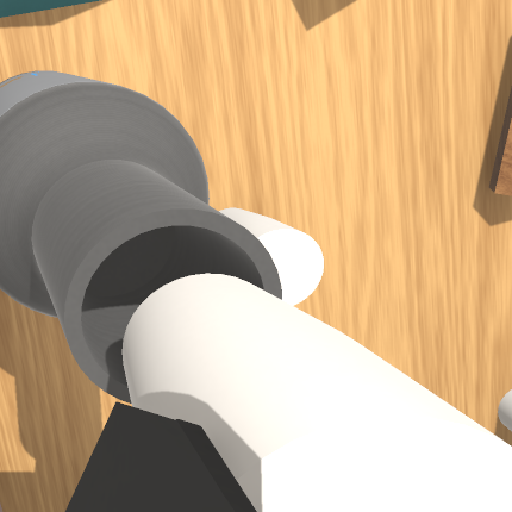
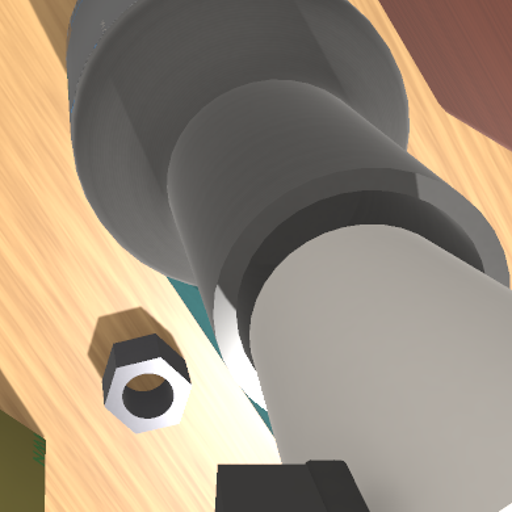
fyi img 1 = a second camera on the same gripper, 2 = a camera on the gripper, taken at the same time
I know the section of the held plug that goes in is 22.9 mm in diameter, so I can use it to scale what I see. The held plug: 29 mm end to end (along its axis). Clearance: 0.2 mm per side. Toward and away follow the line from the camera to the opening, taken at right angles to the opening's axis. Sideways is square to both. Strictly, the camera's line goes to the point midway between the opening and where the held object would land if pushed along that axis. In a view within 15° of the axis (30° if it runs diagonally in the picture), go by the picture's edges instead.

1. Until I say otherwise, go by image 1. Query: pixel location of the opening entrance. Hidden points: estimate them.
(172, 312)
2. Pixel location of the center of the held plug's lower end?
(204, 349)
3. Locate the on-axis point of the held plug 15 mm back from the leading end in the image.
(269, 435)
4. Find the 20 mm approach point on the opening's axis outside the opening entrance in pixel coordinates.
(258, 417)
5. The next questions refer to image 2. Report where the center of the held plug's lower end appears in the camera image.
(358, 326)
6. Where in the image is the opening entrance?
(361, 306)
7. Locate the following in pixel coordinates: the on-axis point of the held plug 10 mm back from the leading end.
(419, 405)
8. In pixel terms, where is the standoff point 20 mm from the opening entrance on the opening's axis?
(478, 472)
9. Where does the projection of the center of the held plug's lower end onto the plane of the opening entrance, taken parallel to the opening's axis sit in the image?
(336, 294)
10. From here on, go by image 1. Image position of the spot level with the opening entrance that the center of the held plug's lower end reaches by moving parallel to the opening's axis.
(185, 327)
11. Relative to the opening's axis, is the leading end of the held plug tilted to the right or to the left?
right
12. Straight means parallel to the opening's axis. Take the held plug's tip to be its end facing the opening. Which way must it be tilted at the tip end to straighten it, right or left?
left
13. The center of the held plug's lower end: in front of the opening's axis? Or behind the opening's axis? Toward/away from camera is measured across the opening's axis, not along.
behind
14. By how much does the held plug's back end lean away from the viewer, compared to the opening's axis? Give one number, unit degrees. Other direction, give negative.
-3
